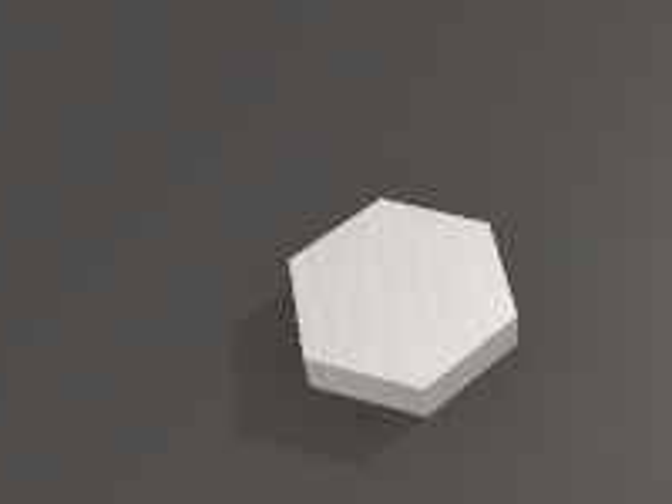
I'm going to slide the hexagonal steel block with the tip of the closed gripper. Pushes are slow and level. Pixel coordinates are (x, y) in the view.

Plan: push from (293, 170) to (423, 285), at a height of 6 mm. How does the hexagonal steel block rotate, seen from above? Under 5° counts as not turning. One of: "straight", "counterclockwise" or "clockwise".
clockwise
